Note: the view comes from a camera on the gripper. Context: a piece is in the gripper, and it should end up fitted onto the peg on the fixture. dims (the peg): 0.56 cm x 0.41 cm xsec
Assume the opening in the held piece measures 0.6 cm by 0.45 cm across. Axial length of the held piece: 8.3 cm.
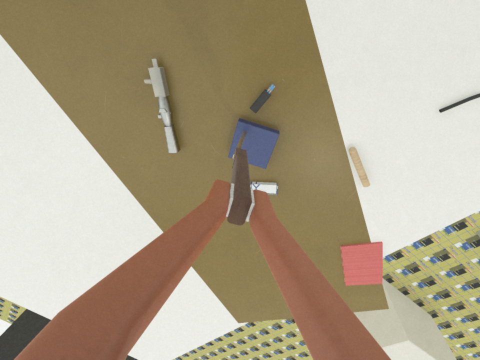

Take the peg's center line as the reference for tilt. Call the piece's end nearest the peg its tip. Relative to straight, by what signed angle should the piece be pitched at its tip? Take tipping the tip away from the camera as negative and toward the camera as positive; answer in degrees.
+10°
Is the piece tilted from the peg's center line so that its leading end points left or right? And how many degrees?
left, 5 degrees
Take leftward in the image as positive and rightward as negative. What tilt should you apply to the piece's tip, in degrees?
-5°
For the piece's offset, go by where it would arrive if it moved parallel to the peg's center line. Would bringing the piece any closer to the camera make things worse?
Yes
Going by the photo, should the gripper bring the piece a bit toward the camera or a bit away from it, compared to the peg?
A bit away from the camera, 4.5 mm.
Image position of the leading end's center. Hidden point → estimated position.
[239, 154]
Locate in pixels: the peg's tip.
[235, 156]
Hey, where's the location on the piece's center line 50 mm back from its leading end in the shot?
[239, 180]
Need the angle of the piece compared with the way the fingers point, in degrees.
0 degrees
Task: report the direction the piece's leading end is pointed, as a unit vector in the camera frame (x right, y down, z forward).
[0.00, -0.40, 0.92]
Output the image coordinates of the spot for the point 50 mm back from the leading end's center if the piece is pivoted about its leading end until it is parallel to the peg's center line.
[227, 189]
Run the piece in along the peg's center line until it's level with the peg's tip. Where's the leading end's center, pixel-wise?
[240, 153]
